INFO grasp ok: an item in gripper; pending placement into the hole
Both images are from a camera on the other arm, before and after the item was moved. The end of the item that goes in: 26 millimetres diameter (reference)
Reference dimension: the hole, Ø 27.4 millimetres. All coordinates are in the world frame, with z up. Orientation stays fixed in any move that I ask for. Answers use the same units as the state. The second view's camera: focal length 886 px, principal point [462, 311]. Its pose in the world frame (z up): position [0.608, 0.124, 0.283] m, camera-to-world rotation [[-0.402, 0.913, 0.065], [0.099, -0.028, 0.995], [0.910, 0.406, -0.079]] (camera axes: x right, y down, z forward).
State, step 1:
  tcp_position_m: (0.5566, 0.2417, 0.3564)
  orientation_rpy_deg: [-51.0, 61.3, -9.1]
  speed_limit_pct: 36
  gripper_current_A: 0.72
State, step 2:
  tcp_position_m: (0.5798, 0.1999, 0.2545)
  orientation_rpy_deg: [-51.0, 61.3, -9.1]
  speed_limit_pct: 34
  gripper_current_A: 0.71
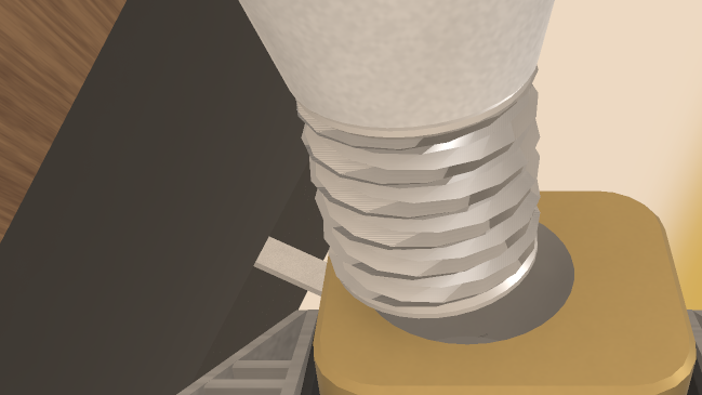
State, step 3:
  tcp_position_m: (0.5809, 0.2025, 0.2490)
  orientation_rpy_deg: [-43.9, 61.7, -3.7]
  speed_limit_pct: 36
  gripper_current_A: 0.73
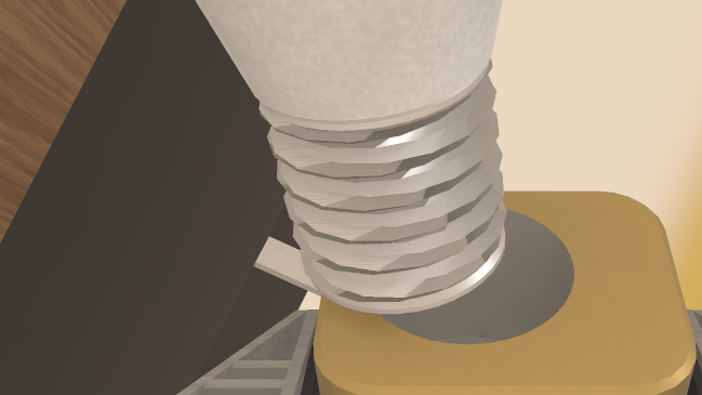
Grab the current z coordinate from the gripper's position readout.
0.2490
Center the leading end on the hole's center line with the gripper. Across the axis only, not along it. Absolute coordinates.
(0.5777, 0.2035, 0.2558)
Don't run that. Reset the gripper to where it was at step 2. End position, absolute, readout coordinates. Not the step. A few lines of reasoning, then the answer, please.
Now at (0.5809, 0.2025, 0.2490)
Move by (-0.0011, -0.0026, 0.0055)
x: 0.5809 - 0.0011 = 0.5798
y: 0.2025 - 0.0026 = 0.1999
z: 0.2490 + 0.0055 = 0.2545
Answer: (0.5798, 0.1999, 0.2545)
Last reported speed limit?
36%
